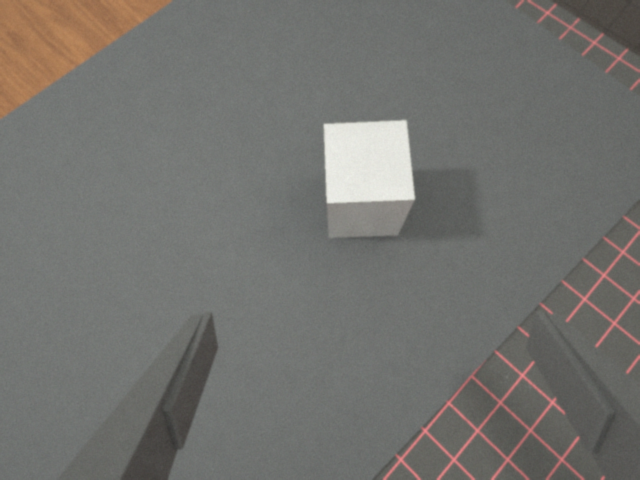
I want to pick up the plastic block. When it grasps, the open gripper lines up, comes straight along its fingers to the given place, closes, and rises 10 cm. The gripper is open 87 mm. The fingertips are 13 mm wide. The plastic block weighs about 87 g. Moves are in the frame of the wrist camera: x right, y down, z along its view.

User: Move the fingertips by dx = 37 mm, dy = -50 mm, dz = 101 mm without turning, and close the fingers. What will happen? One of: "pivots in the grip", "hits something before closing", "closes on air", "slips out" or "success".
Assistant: hits something before closing

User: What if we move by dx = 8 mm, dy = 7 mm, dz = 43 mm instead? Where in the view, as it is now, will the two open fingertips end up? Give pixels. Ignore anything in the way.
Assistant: (265, 322) and (493, 322)

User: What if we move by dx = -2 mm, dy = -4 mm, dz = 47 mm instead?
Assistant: (241, 292) and (464, 291)

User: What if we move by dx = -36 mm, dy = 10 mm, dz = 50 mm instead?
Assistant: (156, 327) and (373, 327)

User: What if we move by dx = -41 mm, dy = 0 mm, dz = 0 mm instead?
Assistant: (71, 329) and (381, 329)
